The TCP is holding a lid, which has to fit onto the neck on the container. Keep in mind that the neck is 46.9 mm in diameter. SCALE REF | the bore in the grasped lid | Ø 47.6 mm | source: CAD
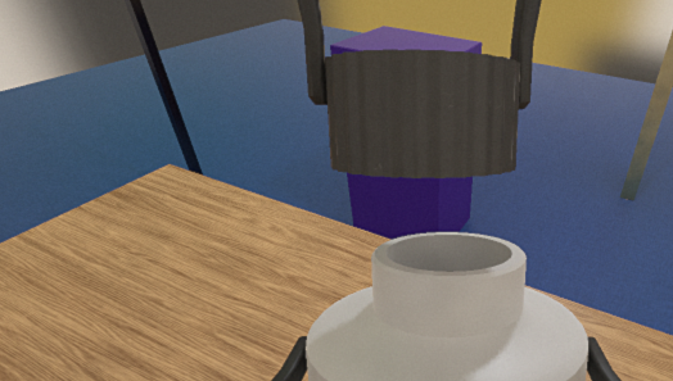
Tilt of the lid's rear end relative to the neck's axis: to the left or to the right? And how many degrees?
0°
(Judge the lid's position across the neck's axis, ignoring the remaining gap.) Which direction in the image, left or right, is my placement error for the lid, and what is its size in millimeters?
Left, 7.2 mm
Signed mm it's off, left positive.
7.2 mm
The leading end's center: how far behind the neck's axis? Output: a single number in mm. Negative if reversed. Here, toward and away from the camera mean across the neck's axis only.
-1.9
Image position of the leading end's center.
(425, 166)
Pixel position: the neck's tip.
(449, 250)
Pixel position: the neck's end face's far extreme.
(447, 232)
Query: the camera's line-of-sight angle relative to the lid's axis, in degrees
84°
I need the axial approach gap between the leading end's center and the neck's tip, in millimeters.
25.8 mm
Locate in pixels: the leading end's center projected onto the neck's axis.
(450, 165)
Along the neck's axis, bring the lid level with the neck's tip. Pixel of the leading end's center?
(425, 252)
